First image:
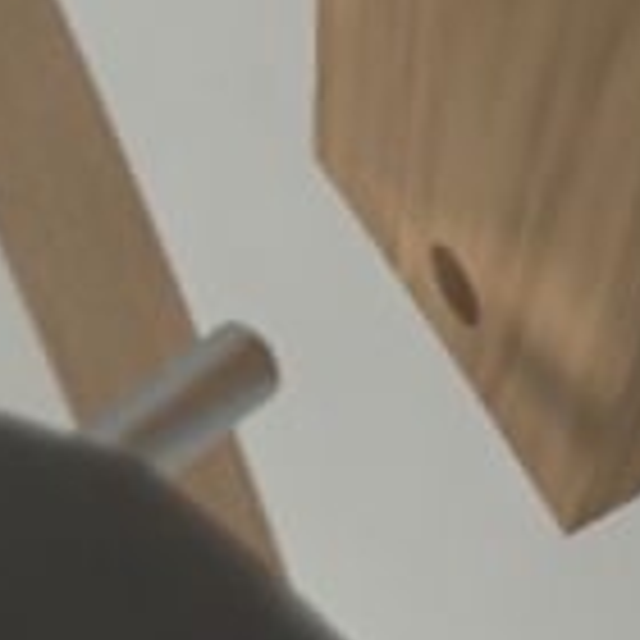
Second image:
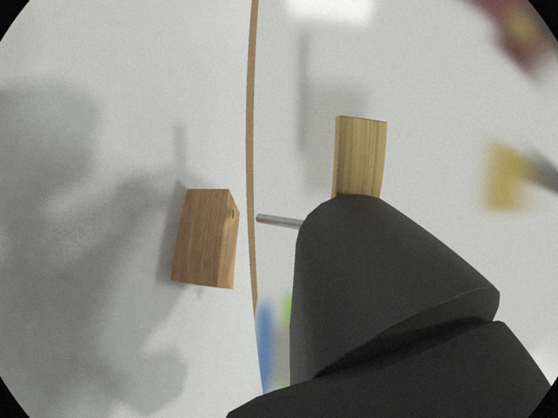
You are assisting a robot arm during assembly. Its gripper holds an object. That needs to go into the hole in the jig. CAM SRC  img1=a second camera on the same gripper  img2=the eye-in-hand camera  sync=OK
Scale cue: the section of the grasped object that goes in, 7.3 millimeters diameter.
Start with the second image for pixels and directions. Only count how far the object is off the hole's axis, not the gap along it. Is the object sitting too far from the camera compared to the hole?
Yes

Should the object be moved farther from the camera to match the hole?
No

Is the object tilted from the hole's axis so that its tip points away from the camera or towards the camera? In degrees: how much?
away, 19°

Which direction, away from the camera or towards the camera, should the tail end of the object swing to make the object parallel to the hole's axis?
away

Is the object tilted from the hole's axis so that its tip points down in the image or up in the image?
up

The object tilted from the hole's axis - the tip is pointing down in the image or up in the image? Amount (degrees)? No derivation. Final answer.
up, 7°

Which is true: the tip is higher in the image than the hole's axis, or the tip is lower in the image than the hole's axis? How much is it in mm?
lower, 2.4 mm

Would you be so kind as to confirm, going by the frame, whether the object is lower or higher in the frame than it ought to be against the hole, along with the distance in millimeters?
Lower, 2.4 mm
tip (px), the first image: [255, 355]
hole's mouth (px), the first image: [454, 285]
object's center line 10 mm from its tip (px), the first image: [169, 417]
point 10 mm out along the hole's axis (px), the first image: [356, 336]
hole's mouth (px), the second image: [233, 214]
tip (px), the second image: [257, 217]
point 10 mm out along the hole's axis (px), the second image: [245, 214]
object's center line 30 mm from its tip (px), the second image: [294, 223]
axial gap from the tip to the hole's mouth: 18.8 mm
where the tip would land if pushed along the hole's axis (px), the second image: [233, 217]
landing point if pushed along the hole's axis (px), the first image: [445, 257]

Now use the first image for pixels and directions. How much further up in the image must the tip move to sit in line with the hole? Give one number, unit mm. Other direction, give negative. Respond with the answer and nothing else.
-2.4

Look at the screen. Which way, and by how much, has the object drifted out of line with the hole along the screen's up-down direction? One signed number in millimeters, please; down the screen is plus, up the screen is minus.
-2.4 mm
